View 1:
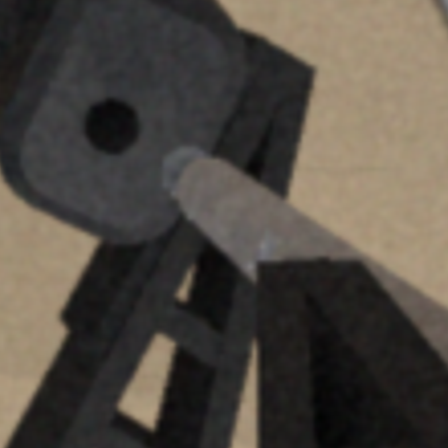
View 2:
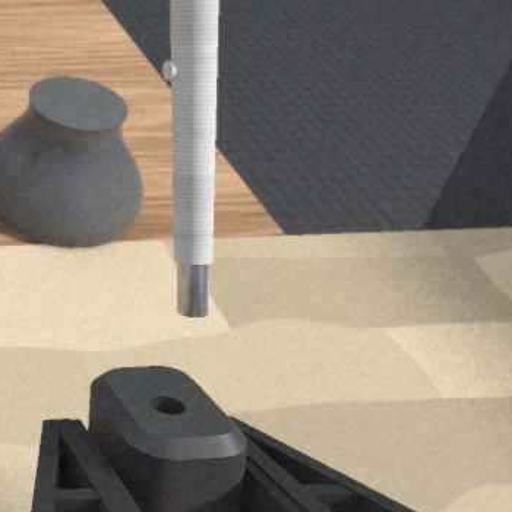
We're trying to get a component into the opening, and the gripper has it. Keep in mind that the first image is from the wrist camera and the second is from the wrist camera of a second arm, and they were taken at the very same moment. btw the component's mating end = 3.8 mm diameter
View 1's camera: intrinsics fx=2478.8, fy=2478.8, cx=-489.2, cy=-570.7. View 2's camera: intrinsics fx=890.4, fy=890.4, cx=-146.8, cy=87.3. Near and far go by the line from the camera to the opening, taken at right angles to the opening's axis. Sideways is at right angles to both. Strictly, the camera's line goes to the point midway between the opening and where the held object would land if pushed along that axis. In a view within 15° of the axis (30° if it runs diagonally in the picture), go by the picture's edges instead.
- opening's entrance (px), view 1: (111, 126)
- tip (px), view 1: (187, 173)
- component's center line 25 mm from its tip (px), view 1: (282, 250)
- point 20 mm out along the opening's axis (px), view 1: (152, 215)
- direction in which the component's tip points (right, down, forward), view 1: [0.04, 0.11, 0.99]
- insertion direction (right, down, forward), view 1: [0.10, -0.02, 0.99]
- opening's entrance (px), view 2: (167, 405)
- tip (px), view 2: (192, 313)
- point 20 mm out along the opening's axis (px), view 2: (178, 256)
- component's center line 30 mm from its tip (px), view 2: (193, 76)
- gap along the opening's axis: 11.5 mm
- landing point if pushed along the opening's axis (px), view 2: (186, 396)
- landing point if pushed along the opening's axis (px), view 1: (162, 124)

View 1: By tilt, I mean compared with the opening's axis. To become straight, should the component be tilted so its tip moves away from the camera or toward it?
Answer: It should be tilted so its tip moves toward the camera.

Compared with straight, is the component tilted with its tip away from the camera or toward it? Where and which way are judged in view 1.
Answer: It's tilted with its tip away from the camera.

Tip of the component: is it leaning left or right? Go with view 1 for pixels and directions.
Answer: Left.

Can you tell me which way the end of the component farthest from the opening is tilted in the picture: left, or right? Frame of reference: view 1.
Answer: Right

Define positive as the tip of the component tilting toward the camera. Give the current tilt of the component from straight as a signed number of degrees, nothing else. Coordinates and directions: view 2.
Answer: 8
